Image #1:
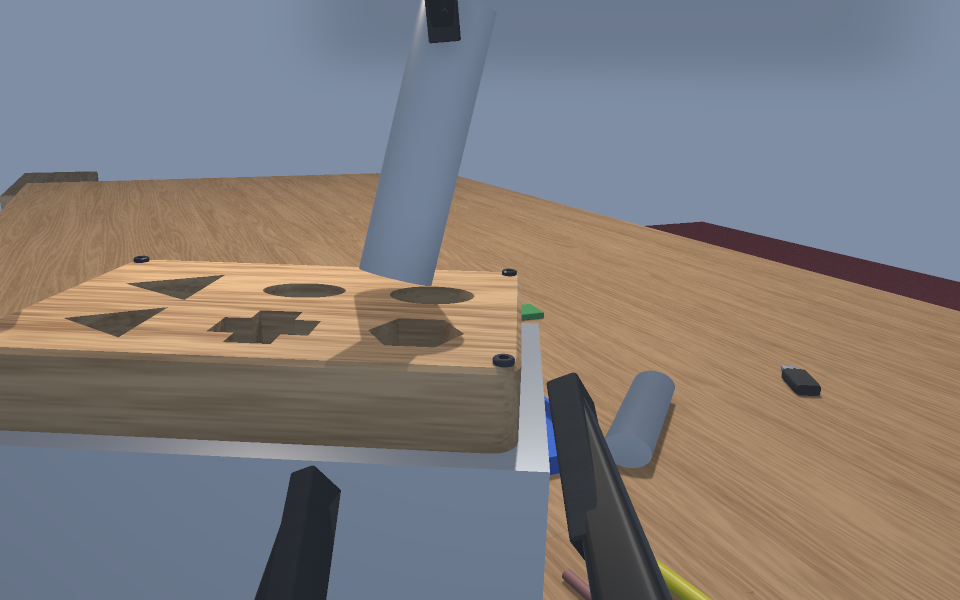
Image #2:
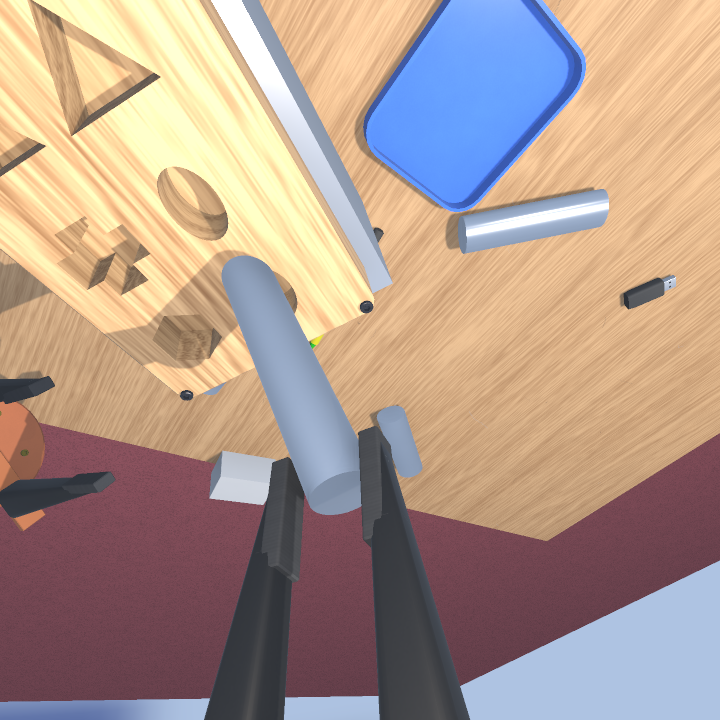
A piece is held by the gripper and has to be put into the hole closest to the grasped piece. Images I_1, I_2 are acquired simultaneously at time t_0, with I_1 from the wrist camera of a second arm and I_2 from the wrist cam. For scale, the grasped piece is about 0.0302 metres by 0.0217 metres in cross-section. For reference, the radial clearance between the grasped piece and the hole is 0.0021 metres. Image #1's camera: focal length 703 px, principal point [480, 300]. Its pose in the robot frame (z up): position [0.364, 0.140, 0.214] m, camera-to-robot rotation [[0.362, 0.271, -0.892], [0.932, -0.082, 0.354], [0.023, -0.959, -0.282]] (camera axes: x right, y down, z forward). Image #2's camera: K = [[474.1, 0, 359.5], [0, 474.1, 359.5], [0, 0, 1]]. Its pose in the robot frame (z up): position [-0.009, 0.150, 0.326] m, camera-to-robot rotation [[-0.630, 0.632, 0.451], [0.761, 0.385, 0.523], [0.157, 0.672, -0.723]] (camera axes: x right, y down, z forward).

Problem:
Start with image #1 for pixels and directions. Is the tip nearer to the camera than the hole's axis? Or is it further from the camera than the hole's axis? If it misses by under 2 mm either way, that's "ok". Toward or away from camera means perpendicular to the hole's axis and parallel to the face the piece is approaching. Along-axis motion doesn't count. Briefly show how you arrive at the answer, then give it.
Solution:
Image #1: tip at [395, 276], hole at [432, 294]
Image #2: tip at [249, 281], hole at [267, 297]
Let g be the gap along the axis, d the offset away from image #1's camera, and s the offset to the right in image #1
s ≈ -14.8 mm
In image #1 it looks 7.3 mm out along the axis: 0.96 g + 0.28 d + 0.01 s = 7.3
In image #2 it looks -7.4 mm across the axis (right is positive): 0.76 d + 0.65 s = -7.4
Solving: g = 6.9 mm, d = 2.9 mm
So: further

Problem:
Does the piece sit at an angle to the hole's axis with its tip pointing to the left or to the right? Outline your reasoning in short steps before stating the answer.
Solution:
Tip at [395, 276]
50 mm back along its center line: [423, 155]
If it were straight, that would be at [393, 151]
The difference has a component of 29.8 px to the right
At about 2.56 px/mm, that's 29.8 / 2.56 = 11.6 mm
Its tail end leans asin(11.6 / 50) = 13° that way, so its tip points to the left
So: left

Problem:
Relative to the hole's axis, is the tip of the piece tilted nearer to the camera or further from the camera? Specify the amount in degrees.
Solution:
9 degrees nearer

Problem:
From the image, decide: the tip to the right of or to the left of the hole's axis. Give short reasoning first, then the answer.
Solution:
Tip at [395, 276], hole at [432, 294]
Gap along the axis ≈ 6.8 mm
Pushed straight in, it lands at [395, 293]
Its miss has a component of 36.6 px to the left
Scale that way ≈ 2.47 px/mm
Offset = 36.6 / 2.47 = 14.8 mm
So: left
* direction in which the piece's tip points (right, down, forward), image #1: [-0.24, 0.97, 0.10]
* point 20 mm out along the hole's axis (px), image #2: [267, 322]
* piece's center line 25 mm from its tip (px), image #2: [266, 317]
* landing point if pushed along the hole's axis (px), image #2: [250, 272]
